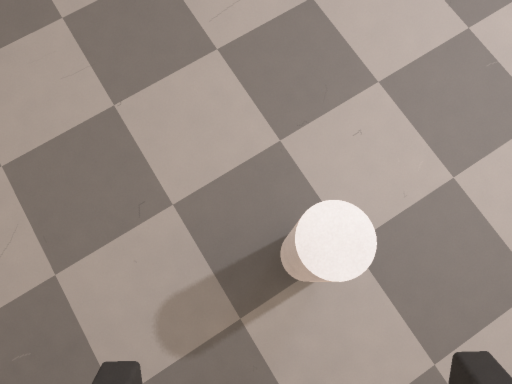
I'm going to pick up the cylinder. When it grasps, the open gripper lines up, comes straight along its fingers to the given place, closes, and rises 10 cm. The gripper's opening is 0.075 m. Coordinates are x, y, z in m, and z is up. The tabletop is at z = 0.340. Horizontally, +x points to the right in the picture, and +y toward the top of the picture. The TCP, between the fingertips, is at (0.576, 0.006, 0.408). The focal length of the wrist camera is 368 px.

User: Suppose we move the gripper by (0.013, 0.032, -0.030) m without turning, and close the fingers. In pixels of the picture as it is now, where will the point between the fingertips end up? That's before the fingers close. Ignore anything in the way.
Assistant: (322, 259)

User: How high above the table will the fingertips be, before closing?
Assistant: 0.038 m

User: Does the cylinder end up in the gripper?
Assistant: Yes.

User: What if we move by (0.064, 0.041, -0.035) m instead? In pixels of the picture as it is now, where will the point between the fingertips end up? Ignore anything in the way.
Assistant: (459, 234)

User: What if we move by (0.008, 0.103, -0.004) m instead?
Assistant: (311, 29)

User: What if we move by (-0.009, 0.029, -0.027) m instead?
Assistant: (257, 266)
